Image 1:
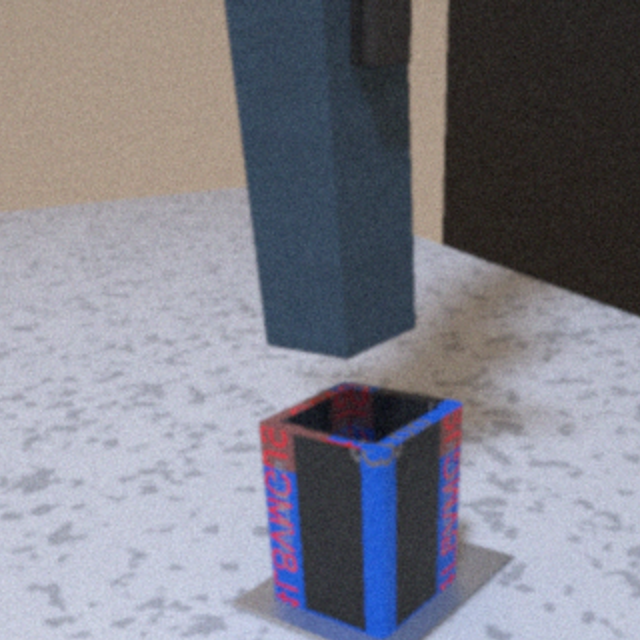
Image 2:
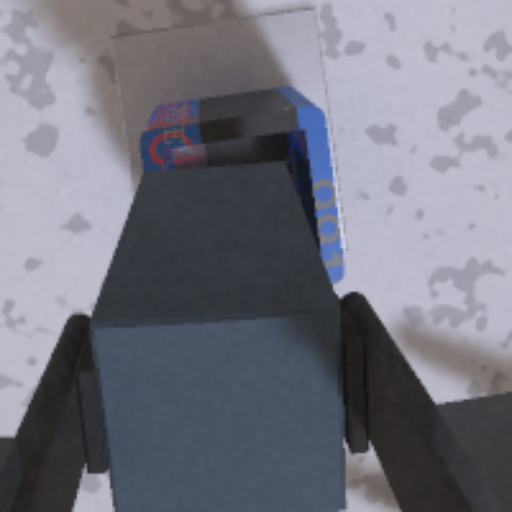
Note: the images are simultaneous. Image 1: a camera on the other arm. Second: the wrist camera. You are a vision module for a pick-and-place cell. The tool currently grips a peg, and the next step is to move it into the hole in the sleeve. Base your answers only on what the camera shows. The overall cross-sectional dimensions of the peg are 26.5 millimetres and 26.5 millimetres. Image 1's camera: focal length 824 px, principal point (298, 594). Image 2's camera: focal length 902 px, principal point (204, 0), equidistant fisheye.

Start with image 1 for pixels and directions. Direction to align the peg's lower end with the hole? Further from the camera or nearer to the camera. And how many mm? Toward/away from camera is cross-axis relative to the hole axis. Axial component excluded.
Nearer, 3.5 mm
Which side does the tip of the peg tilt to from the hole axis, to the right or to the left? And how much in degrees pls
Right, 2.1°
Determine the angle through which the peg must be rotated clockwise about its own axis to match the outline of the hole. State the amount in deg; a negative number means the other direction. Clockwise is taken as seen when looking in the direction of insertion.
-3.8
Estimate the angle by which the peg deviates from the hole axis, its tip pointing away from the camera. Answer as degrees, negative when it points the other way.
1.1
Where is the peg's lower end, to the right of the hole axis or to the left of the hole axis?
Left
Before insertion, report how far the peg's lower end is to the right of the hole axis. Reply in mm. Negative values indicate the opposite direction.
-4.4
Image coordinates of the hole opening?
(361, 413)
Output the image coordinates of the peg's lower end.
(341, 337)
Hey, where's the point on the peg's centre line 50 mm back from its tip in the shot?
(323, 107)
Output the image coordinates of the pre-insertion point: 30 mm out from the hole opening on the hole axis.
(357, 292)
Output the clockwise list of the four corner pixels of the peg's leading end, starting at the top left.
(270, 346), (335, 319), (412, 329), (347, 359)
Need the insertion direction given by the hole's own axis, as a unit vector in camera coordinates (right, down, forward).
[0.07, 0.84, 0.53]
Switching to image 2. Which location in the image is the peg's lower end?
(219, 233)
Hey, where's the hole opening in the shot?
(243, 209)
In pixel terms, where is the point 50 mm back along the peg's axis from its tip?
(221, 332)
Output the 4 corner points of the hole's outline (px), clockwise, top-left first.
(162, 149), (305, 128), (322, 265), (183, 286)
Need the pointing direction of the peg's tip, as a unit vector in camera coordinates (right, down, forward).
[0.01, -0.02, 1.00]
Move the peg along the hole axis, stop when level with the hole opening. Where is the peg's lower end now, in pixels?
(217, 212)
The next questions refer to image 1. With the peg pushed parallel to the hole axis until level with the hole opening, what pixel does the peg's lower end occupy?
(344, 409)
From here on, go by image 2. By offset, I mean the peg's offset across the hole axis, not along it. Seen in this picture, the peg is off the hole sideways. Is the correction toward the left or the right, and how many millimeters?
Toward the right, 5.6 mm
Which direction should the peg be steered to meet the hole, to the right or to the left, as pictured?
It should be steered to the right.
